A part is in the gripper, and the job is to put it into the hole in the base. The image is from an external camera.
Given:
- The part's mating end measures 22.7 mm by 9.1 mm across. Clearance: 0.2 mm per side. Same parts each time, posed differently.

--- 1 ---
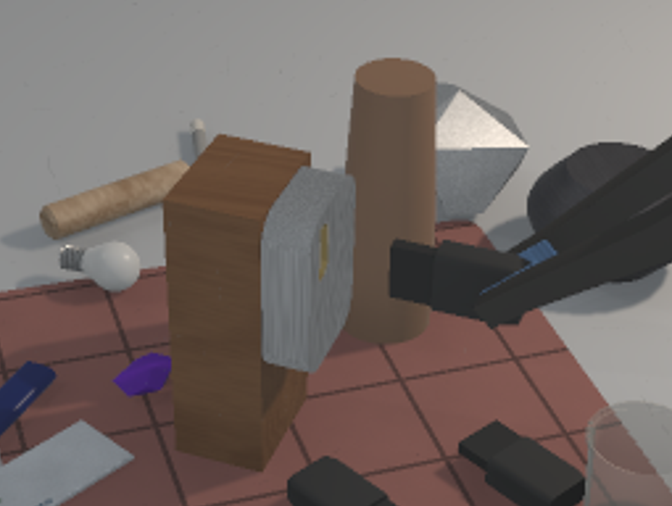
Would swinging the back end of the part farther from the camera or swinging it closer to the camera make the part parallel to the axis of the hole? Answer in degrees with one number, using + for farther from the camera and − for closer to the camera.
0

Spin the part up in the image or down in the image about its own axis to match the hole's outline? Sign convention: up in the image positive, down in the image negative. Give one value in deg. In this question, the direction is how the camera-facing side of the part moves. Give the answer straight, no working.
0

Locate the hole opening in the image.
(323, 250)

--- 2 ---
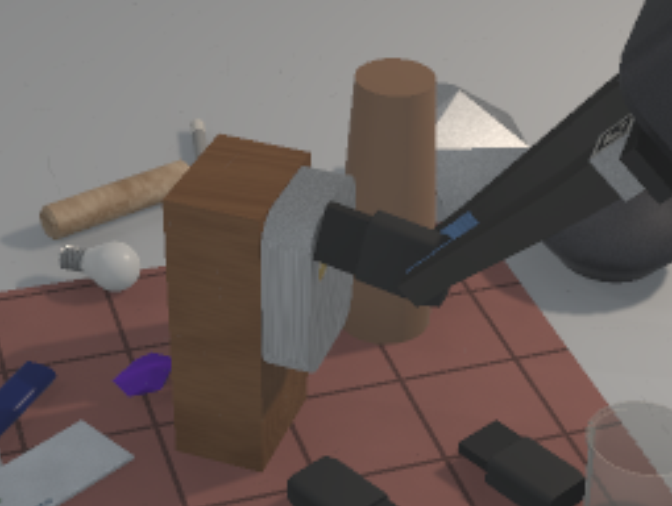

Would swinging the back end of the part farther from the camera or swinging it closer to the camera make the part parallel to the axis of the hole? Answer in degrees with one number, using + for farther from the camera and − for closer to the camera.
-4

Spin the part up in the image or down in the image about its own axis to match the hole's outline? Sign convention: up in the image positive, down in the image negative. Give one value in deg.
-9

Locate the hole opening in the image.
(323, 250)

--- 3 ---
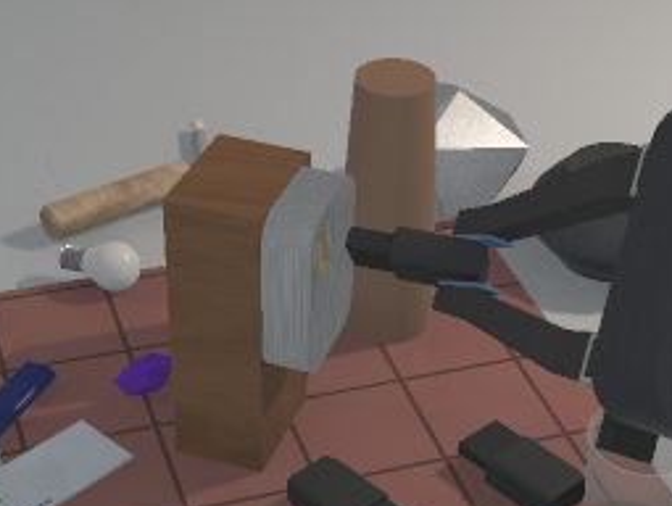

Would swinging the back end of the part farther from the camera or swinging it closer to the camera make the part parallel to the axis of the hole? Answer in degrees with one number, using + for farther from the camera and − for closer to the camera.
-2

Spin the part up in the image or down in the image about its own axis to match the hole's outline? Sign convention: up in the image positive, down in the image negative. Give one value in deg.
39

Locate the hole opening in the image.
(323, 250)

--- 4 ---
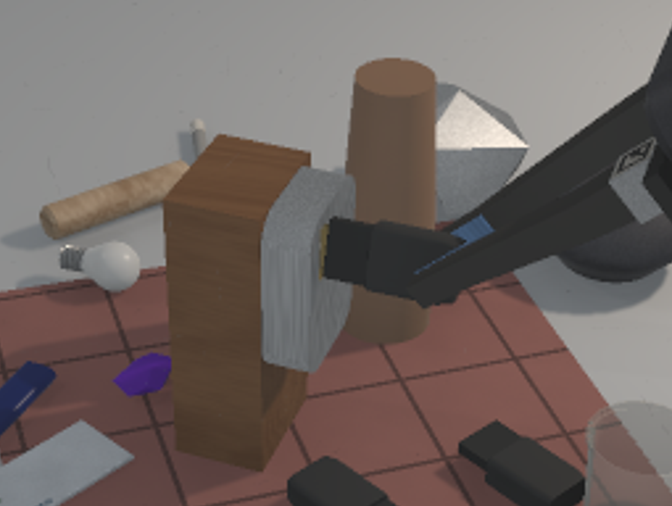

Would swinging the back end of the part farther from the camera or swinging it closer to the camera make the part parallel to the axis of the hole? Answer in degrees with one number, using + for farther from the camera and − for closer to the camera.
-1

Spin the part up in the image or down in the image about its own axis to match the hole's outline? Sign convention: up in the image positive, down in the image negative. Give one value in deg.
-19

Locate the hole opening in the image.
(323, 250)

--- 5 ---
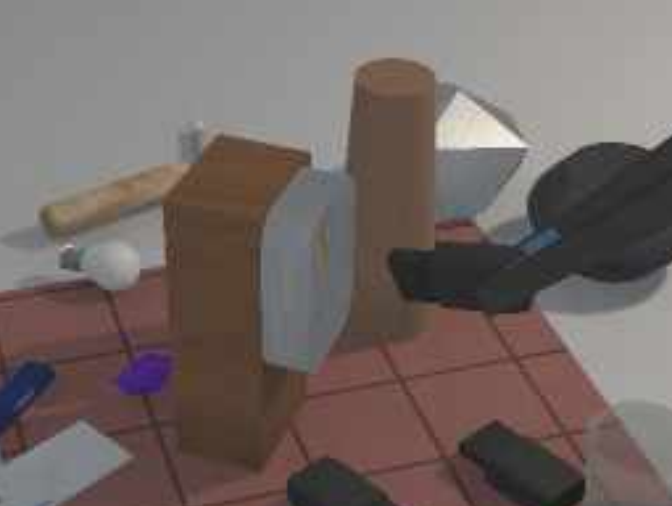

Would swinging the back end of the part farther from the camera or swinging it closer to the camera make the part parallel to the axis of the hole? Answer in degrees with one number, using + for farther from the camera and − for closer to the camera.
12

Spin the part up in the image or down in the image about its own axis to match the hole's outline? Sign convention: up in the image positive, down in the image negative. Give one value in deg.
17

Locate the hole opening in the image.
(323, 250)

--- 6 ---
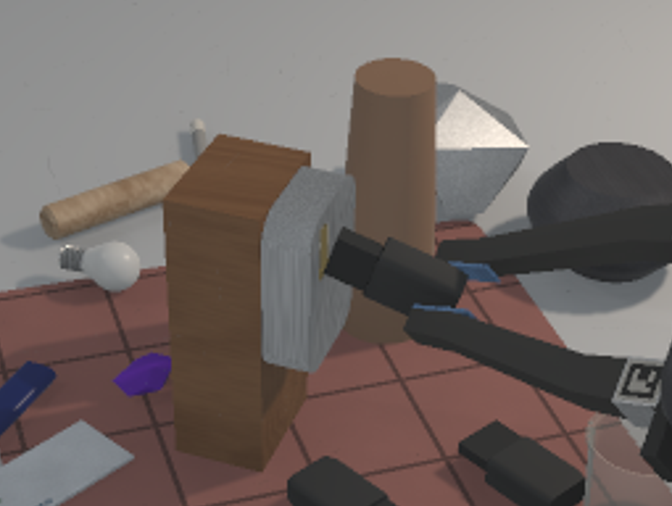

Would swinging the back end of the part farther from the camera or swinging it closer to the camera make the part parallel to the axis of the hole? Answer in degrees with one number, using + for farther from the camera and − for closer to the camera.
-14

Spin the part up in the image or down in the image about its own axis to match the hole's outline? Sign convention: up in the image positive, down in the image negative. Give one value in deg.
14

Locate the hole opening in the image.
(323, 250)

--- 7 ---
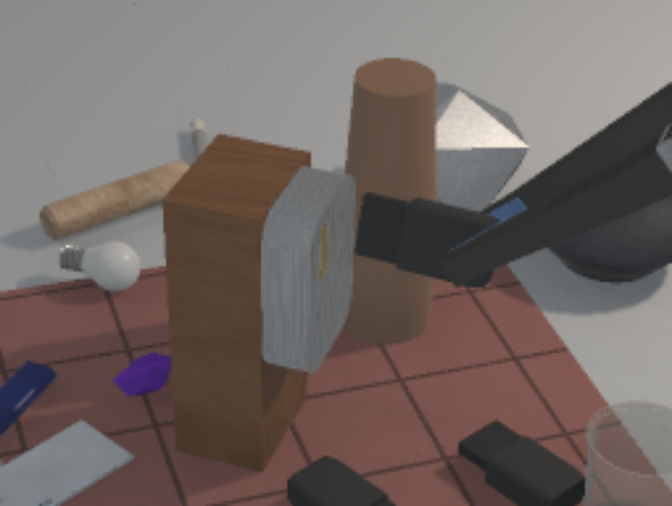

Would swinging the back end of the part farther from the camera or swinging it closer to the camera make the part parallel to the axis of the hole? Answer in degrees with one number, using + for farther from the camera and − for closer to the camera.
1

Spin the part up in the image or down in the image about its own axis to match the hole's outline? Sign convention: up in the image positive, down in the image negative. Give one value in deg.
-17

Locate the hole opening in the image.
(323, 250)

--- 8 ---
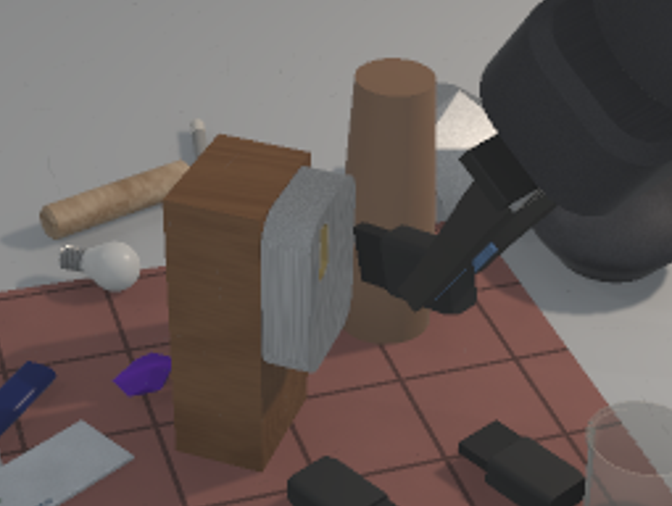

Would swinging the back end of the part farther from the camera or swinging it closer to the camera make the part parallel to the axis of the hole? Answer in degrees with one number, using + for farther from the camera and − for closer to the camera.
29

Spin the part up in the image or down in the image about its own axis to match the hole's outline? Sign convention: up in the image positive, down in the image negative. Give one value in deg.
0

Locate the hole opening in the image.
(323, 250)
